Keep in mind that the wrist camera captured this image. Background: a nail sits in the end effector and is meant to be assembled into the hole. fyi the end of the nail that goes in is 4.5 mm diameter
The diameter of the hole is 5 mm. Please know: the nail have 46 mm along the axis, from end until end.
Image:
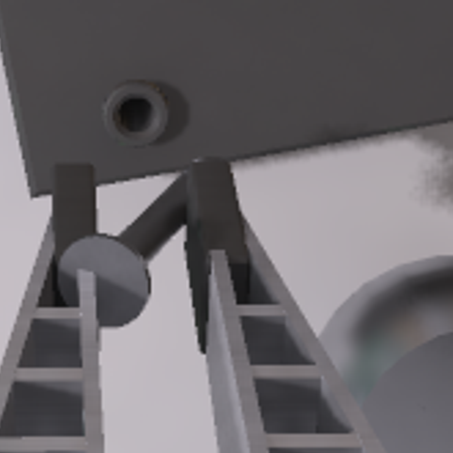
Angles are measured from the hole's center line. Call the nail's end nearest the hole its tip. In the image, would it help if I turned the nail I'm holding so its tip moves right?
No
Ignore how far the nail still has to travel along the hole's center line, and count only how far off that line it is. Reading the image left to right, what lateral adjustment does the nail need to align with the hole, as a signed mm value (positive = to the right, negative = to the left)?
-8.7 mm
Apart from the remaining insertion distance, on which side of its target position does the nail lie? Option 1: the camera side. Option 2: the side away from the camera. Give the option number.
2
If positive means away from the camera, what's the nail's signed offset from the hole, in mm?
+8.7 mm
